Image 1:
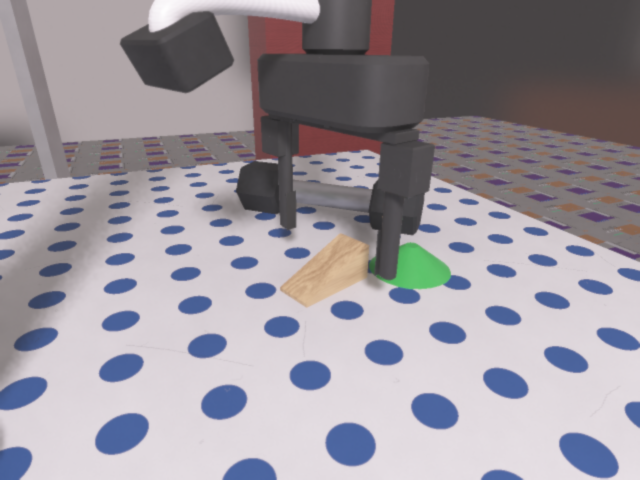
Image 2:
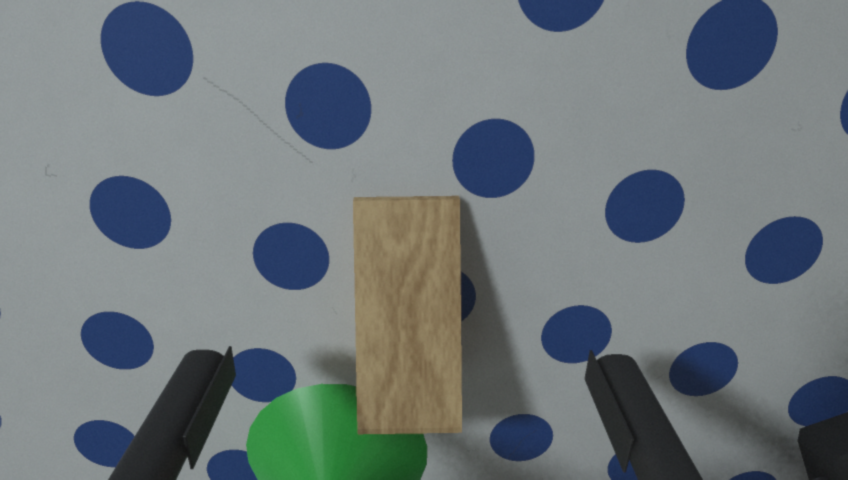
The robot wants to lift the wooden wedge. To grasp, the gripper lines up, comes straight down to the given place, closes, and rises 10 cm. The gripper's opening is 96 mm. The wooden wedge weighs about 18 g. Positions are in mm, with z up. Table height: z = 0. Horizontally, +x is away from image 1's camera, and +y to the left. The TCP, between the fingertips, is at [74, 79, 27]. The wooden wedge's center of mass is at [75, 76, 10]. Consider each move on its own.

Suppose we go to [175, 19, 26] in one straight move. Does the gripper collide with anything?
Yes

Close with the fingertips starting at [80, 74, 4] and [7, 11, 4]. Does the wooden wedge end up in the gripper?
No.

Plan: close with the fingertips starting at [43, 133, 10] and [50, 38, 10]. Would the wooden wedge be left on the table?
Yes.

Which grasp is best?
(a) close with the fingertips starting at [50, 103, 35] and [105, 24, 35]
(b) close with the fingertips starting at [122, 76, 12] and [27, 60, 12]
(b)

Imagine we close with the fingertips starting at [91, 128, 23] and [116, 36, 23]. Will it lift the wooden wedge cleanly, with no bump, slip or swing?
No

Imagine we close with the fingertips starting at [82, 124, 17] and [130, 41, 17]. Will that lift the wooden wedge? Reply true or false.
false
